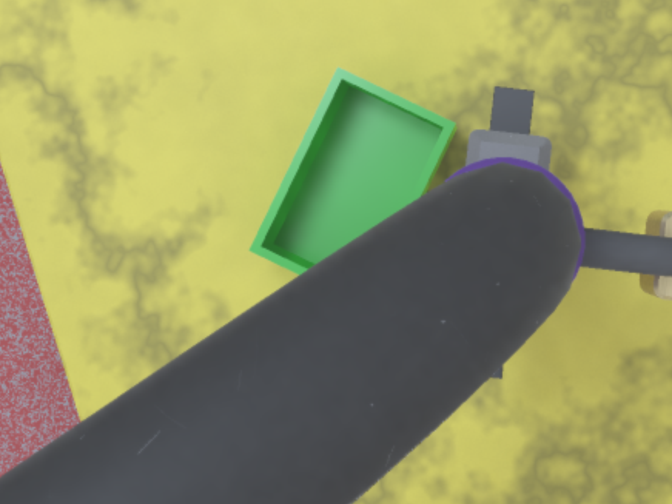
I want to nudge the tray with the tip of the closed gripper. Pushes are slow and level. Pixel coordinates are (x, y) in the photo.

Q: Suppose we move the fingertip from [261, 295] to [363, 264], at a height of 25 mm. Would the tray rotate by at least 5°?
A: Yes.
